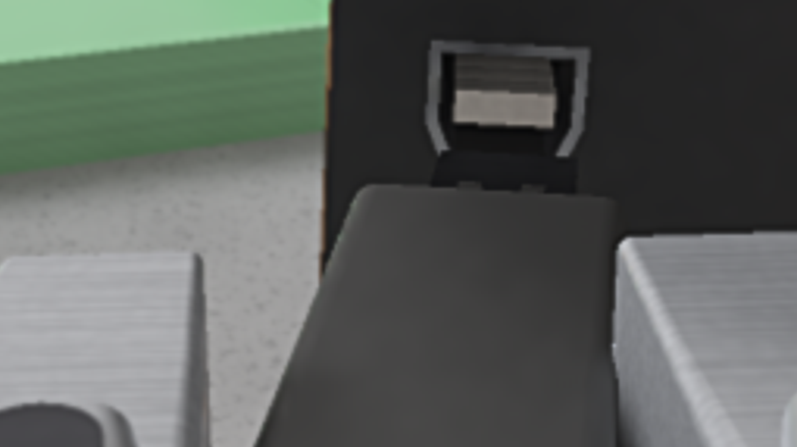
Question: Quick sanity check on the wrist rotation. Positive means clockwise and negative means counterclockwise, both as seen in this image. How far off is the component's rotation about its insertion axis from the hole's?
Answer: -3°
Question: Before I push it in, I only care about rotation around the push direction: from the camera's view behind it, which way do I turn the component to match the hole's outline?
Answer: Clockwise
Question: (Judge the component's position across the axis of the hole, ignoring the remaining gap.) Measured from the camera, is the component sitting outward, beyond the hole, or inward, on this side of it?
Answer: Outward
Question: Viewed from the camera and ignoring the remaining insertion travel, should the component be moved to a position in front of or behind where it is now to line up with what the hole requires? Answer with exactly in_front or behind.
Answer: in_front
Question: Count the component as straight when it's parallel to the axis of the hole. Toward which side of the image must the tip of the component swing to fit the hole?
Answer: Left
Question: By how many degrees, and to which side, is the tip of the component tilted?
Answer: 7° to the right
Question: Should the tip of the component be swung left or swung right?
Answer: It should be swung left.
